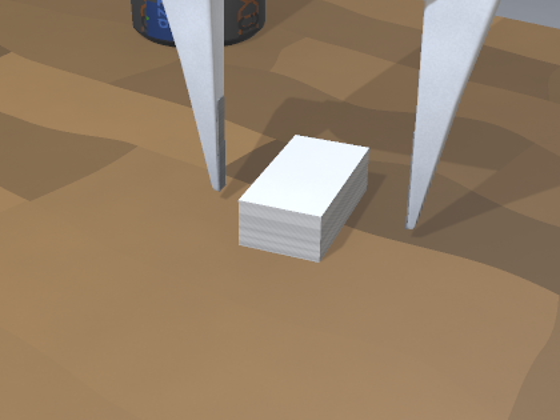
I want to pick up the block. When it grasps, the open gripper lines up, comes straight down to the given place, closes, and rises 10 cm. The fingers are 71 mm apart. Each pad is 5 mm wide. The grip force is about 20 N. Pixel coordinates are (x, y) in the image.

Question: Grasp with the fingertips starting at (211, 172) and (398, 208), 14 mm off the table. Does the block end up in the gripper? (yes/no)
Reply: yes
